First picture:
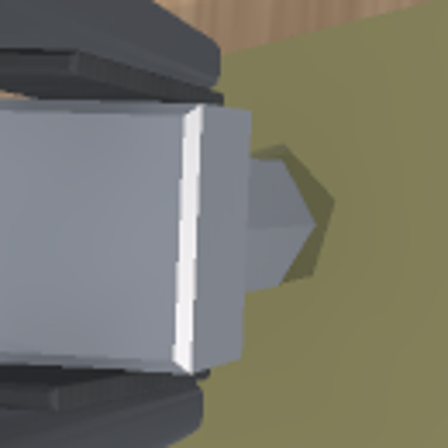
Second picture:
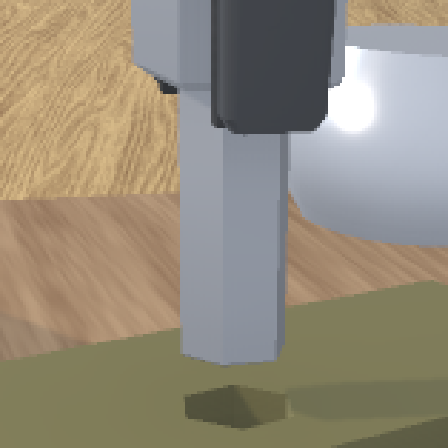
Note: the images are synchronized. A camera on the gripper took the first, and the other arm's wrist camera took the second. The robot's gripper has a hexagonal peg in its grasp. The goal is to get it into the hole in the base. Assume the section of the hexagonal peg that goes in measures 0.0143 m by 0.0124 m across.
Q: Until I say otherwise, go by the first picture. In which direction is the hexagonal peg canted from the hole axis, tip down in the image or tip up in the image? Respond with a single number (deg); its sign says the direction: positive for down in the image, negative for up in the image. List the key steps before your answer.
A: Tip at [246, 221]
30 mm back along its center line: [148, 228]
If it were straight, that would be at [151, 218]
The difference has a component of 9.6 px down in the image
At about 11.85 px/mm, that's 9.6 / 11.85 = 0.8 mm
Its tail end leans asin(0.8 / 30) = 2° that way, so its tip points up in the image
=> -2
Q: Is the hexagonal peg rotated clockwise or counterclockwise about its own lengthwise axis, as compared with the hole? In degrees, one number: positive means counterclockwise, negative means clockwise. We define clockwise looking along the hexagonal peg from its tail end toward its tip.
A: -15
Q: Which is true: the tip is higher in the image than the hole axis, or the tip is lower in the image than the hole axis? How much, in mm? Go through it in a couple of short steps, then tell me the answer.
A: Tip at [246, 221], hole at [261, 218]
Gap along the axis ≈ 7.8 mm
Pushed straight in, it lands at [266, 222]
Its miss has a component of 4.1 px down in the image
Scale that way ≈ 9.69 px/mm
Offset = 4.1 / 9.69 = 0.4 mm
=> 0.4 mm lower
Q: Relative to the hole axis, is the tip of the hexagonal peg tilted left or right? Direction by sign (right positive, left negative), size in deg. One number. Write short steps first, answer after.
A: Tip at [246, 221]
30 mm back along its center line: [148, 228]
If it were straight, that would be at [151, 218]
The difference has a component of 3.2 px left
At about 11.36 px/mm, that's 3.2 / 11.36 = 0.3 mm
Its tail end leans asin(0.3 / 30) = 1° that way, so its tip points right
=> 1
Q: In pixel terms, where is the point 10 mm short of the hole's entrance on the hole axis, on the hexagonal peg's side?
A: [234, 217]
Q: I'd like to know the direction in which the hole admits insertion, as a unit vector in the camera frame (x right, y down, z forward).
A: [0.16, 0.09, 0.98]
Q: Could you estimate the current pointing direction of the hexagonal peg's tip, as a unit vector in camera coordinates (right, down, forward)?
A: [0.17, 0.06, 0.98]
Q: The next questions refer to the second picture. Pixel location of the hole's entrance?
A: [238, 406]
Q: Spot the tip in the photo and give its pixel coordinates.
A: [233, 350]
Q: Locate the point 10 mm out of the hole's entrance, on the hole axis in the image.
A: [239, 334]
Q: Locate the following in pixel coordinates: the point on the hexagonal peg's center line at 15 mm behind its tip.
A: [234, 236]
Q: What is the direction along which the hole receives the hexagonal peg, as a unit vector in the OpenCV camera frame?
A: [-0.05, 0.90, 0.43]
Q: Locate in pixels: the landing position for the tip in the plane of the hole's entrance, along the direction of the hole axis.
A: [233, 405]
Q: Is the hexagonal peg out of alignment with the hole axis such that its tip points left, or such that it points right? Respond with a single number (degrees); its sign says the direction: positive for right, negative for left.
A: 0
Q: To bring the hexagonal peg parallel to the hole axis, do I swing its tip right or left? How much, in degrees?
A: 0 degrees
